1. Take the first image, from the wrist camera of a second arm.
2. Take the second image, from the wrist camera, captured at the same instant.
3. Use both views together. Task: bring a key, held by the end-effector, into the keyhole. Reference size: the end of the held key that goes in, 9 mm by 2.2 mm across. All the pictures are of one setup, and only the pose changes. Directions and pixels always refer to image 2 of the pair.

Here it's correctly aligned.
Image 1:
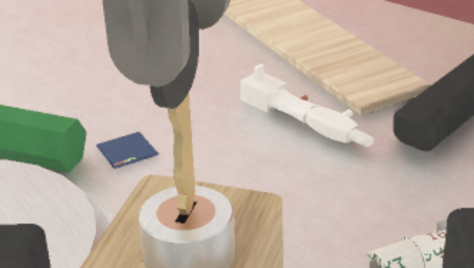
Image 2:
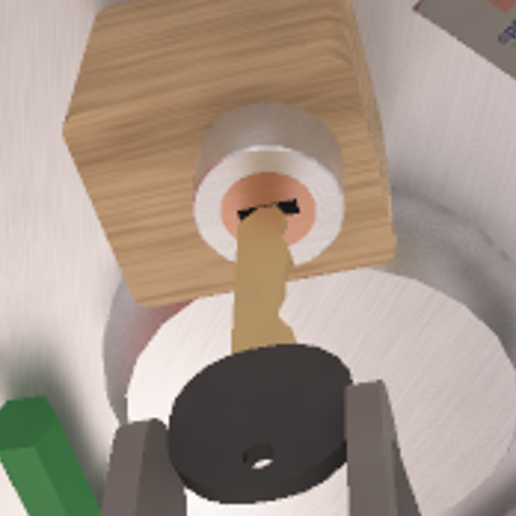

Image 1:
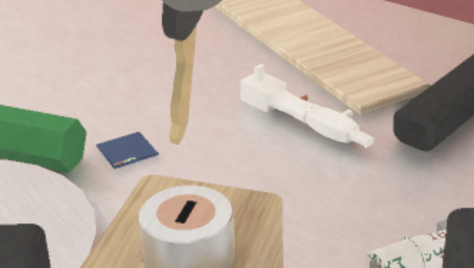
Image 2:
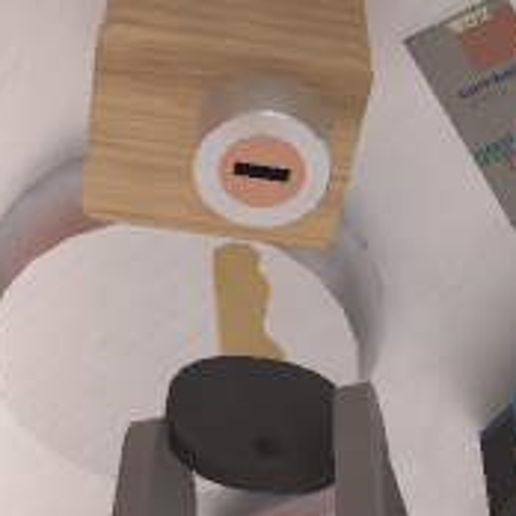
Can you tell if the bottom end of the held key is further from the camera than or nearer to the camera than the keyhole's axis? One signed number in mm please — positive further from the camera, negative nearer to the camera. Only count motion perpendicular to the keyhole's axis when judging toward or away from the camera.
2
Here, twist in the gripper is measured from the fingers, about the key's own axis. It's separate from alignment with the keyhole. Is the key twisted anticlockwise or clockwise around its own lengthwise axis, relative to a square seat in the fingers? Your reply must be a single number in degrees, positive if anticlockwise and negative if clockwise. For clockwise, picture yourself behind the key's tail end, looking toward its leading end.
-24
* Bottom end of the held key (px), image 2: x=239, y=248
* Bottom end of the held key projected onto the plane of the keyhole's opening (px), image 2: x=243, y=181

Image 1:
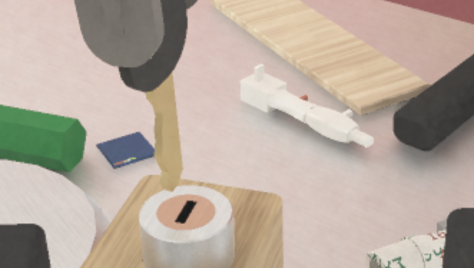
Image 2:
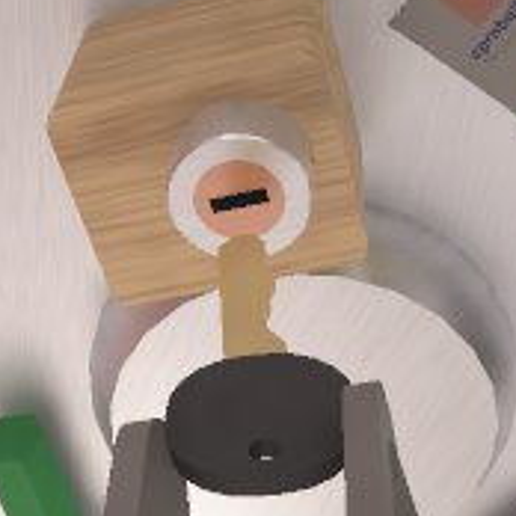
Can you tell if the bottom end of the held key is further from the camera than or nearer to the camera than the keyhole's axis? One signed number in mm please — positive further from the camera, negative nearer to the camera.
3
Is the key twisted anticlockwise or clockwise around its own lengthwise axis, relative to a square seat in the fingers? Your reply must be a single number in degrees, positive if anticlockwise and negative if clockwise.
-10
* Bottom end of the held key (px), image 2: x=245, y=240
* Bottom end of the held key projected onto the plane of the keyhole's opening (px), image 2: x=248, y=216

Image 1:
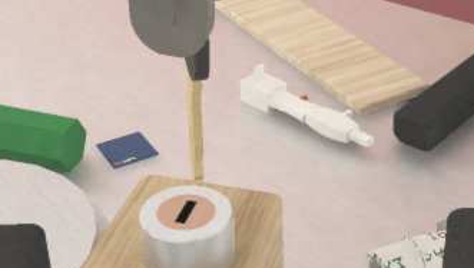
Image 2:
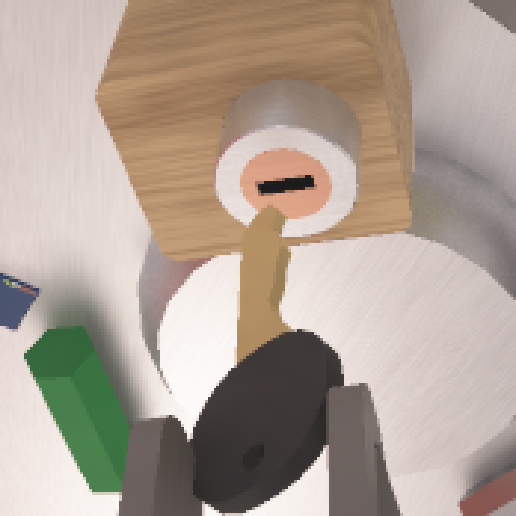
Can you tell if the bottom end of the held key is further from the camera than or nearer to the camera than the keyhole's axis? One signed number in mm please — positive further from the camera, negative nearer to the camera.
-3
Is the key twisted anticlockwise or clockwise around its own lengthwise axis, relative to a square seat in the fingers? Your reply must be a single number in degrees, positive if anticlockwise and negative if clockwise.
29
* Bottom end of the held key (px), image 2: x=268, y=212
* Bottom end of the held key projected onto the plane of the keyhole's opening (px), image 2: x=274, y=170

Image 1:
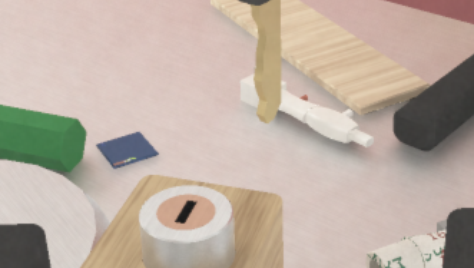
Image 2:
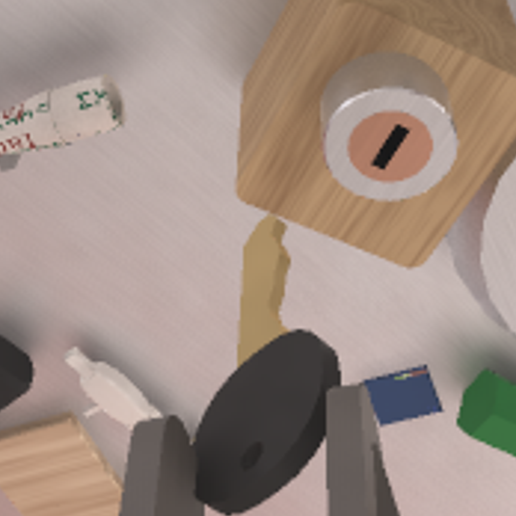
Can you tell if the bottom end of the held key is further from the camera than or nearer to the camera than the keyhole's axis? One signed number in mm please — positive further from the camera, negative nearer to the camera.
-4
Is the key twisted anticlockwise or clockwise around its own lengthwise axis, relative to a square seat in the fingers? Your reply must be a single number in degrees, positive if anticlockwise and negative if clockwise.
32
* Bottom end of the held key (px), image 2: x=269, y=222
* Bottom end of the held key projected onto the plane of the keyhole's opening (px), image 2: x=271, y=133
